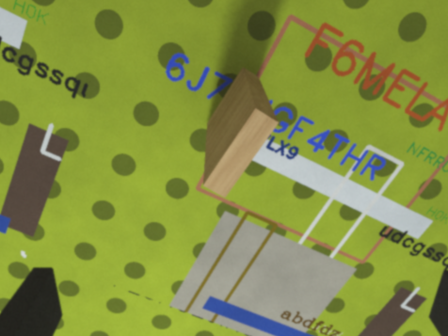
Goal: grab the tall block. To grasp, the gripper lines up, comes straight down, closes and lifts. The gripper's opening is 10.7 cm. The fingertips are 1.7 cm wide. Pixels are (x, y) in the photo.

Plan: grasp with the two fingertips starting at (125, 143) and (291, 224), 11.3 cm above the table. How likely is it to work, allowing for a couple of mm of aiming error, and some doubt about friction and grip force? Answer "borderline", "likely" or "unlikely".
borderline
